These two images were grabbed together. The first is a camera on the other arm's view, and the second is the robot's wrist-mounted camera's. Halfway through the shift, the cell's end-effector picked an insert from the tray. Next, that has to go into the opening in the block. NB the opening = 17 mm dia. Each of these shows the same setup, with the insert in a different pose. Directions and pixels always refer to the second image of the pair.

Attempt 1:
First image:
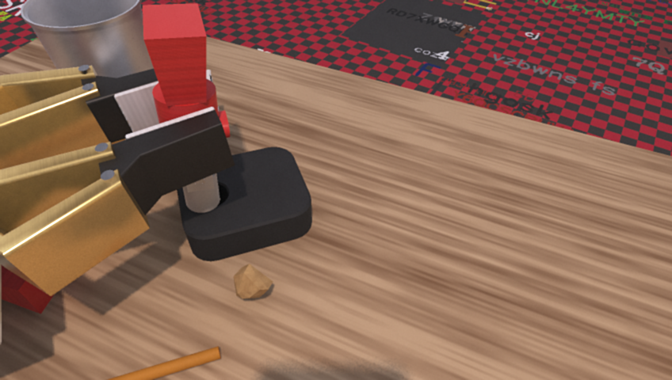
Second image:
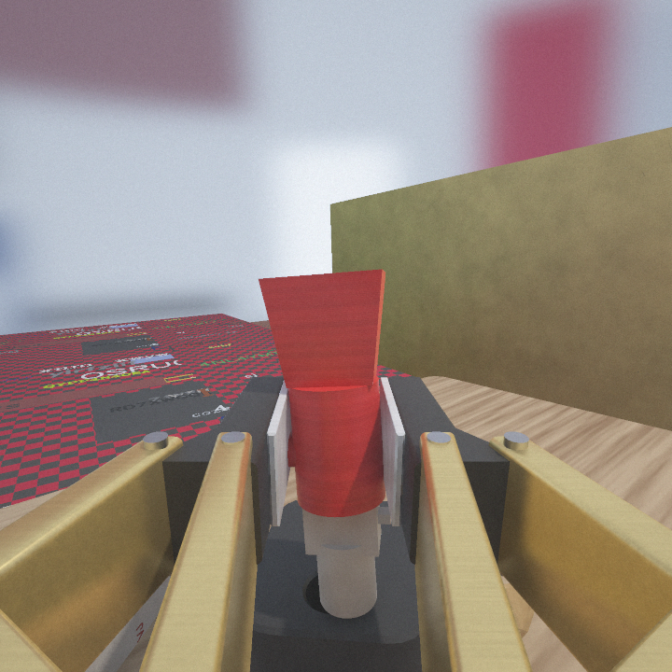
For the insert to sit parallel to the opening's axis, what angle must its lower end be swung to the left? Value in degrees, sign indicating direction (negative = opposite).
+2
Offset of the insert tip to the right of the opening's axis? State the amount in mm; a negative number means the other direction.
+4.1
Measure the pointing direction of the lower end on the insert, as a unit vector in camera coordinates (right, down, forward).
[0.07, 0.99, 0.09]

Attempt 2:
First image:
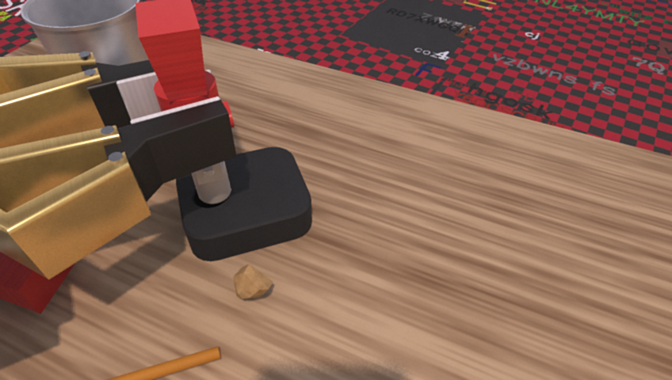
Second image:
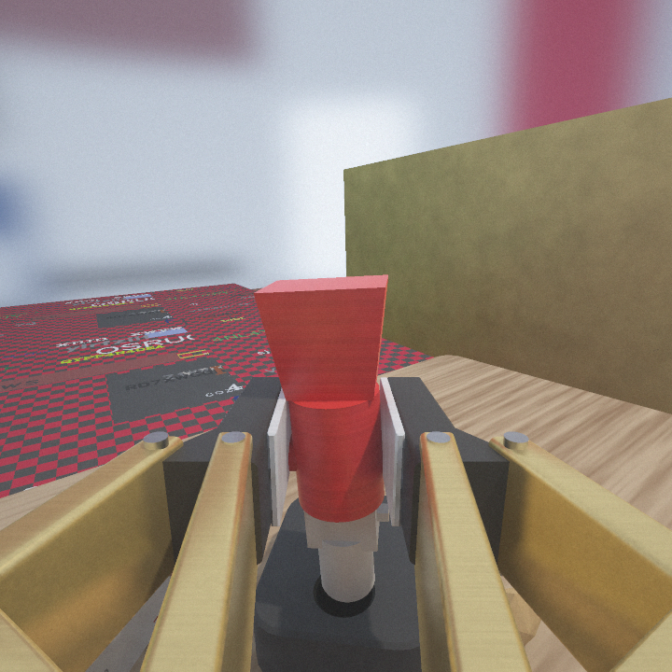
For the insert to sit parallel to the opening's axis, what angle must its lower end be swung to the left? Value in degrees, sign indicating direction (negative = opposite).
+2
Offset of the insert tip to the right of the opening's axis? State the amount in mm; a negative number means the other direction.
+1.3
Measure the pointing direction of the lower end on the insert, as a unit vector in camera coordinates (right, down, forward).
[0.07, 0.96, 0.26]

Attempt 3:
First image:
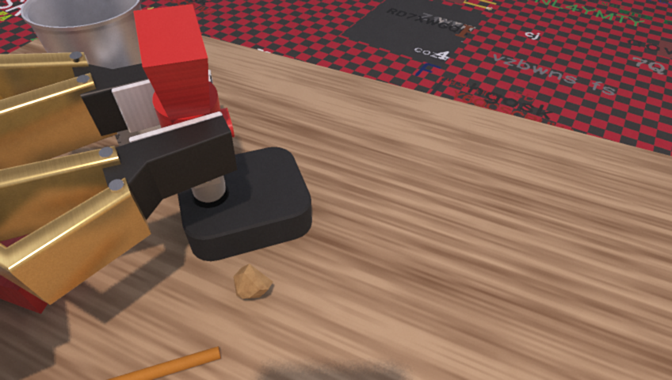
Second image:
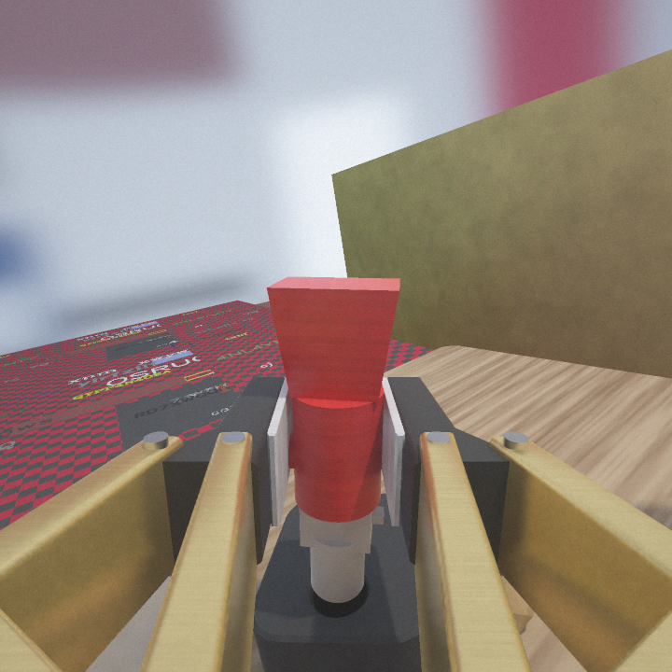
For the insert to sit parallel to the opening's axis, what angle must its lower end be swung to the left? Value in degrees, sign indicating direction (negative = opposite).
-9
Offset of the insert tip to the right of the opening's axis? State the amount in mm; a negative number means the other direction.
0.0
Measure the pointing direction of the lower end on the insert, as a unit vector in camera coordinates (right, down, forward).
[0.00, 0.96, 0.26]

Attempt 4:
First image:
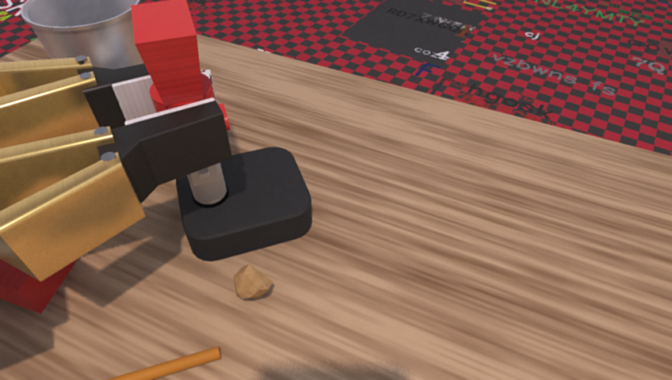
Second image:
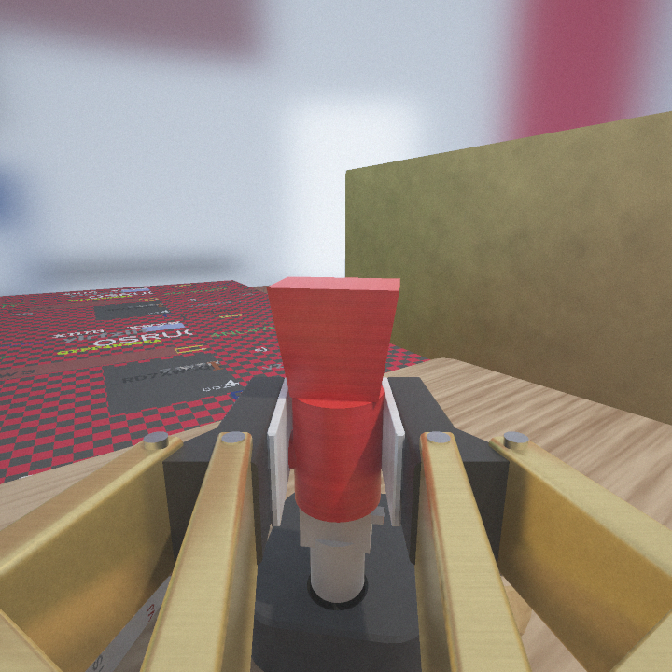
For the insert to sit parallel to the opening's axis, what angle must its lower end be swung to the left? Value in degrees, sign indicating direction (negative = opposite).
0
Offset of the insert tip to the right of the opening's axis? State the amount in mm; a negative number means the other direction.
0.0
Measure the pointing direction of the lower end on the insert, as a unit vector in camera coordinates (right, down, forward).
[0.00, 0.96, 0.26]
